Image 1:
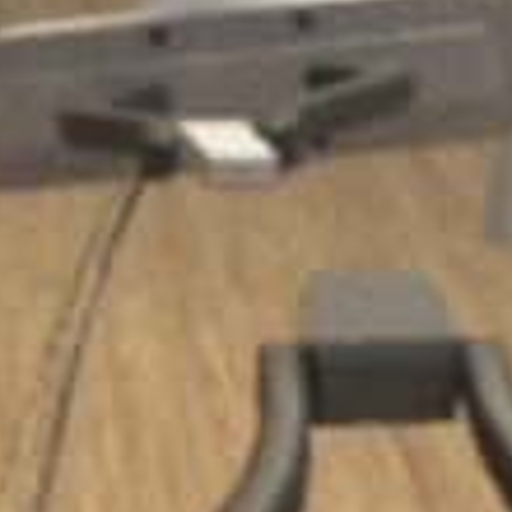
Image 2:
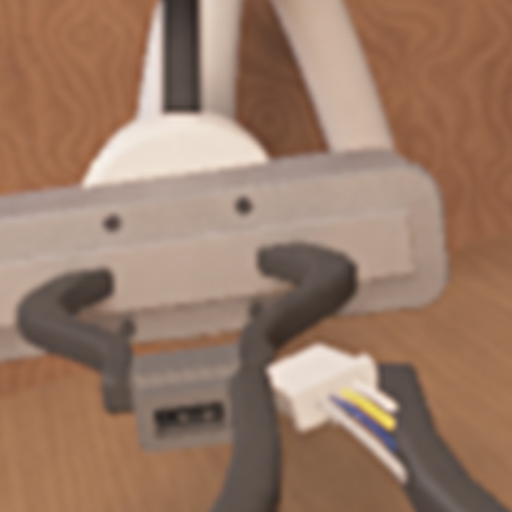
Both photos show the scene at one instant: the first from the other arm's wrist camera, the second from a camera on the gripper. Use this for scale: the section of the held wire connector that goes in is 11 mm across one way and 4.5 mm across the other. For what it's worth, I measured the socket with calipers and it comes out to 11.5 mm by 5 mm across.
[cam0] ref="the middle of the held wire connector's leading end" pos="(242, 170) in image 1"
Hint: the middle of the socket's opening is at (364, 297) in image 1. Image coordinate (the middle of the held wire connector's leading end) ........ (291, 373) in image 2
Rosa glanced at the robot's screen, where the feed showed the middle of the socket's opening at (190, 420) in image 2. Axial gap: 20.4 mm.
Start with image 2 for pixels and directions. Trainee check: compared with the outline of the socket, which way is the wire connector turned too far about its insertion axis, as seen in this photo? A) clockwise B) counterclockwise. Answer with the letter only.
B
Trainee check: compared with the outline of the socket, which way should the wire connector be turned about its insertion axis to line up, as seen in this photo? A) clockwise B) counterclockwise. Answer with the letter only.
A
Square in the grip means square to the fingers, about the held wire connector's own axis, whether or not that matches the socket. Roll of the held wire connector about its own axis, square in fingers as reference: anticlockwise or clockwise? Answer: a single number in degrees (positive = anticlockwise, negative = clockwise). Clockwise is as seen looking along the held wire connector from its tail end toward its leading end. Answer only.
+16
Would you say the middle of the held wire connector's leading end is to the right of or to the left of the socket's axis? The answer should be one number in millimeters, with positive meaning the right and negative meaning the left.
+16.2
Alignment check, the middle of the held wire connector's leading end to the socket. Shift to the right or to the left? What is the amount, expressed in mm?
16.2 mm left
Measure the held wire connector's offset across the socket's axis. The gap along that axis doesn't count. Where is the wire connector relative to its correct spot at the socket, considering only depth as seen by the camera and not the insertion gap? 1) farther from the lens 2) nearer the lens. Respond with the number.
2
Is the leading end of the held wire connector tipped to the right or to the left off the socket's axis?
Left
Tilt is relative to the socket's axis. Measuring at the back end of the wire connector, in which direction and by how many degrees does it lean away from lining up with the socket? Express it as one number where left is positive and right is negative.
-21°
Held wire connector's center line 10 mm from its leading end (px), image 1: (218, 146)
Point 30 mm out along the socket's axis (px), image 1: (346, 205)
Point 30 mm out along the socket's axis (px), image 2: (192, 484)
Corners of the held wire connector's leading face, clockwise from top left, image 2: (253, 374), (319, 344), (329, 373), (263, 403)
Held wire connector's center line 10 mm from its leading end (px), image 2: (323, 388)
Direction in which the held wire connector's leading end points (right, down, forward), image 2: [-0.33, -0.03, 0.94]
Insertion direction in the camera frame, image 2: [0.02, -0.09, 1.00]
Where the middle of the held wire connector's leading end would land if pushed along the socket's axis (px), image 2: (280, 340)
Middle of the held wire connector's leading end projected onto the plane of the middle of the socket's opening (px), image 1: (244, 229)
